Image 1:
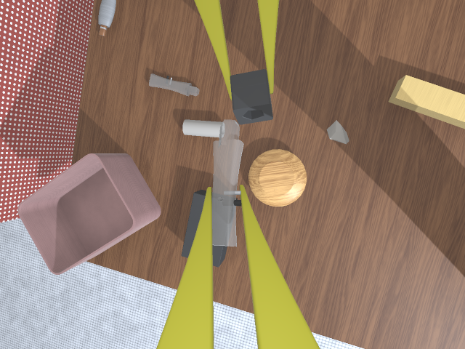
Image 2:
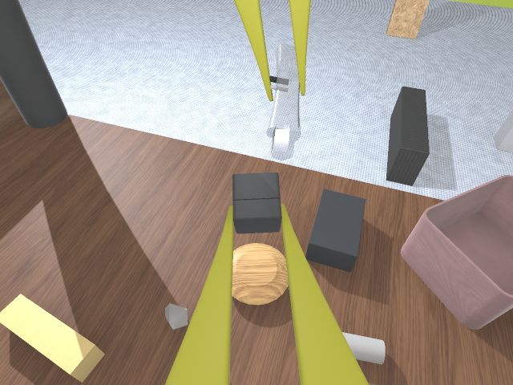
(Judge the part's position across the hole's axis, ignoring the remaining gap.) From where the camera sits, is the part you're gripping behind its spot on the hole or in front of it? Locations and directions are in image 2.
In front
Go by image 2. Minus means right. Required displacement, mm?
15 mm
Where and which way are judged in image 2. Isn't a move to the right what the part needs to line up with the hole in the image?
No
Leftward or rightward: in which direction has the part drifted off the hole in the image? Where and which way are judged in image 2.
Rightward
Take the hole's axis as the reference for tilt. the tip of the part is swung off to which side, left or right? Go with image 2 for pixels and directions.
left
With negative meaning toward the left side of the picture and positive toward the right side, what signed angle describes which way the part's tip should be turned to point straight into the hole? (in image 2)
+9°
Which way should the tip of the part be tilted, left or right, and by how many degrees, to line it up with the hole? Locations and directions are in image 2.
Right, 9 degrees
